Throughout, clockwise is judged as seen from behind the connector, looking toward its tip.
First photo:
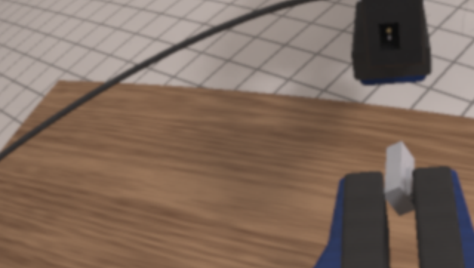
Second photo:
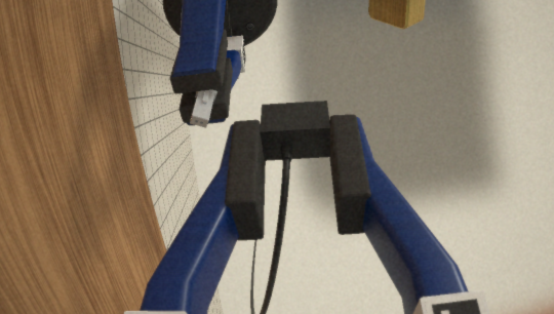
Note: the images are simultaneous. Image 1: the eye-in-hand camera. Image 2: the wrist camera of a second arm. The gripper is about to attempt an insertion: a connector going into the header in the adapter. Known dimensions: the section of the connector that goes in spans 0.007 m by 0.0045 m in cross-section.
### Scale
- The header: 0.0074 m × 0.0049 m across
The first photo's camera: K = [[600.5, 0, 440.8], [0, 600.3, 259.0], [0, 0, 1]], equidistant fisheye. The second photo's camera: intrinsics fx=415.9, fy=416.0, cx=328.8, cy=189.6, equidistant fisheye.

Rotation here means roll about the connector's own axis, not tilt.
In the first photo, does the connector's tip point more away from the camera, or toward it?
away
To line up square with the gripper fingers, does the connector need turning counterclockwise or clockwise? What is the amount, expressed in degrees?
26° clockwise
